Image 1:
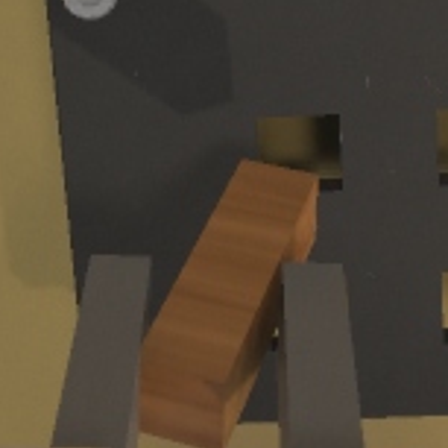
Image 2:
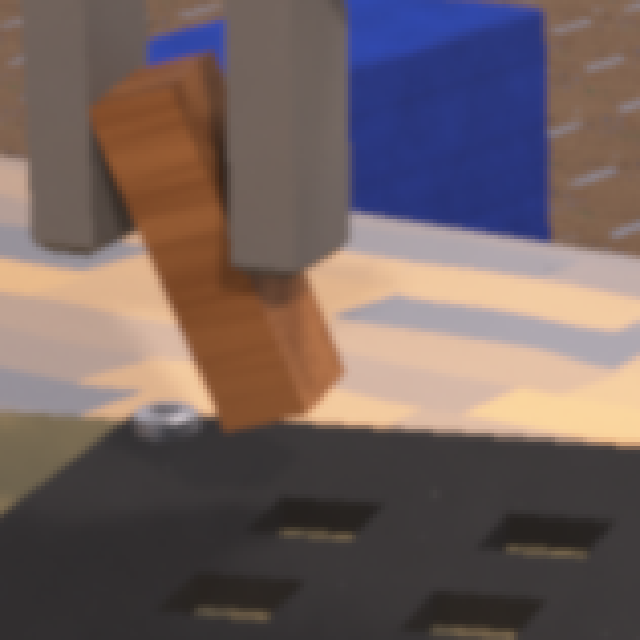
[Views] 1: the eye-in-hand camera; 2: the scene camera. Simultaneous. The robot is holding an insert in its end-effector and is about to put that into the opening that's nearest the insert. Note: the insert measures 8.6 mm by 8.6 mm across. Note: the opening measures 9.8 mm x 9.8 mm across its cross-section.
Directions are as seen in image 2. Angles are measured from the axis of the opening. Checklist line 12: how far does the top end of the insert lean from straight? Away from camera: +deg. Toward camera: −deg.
-2°

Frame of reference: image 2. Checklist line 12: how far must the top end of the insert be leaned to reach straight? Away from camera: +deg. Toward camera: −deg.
2°

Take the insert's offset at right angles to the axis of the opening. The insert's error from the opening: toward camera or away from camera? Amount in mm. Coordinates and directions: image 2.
Away from camera, 0.9 mm.

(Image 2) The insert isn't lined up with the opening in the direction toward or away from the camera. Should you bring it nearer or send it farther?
Nearer

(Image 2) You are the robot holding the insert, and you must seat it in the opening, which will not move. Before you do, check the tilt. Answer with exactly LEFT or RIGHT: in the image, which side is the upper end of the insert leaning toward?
LEFT

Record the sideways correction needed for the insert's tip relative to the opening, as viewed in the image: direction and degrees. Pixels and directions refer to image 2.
Left, 19°

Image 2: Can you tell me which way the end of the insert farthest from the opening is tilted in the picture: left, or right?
Left

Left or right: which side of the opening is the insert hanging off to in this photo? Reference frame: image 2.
left
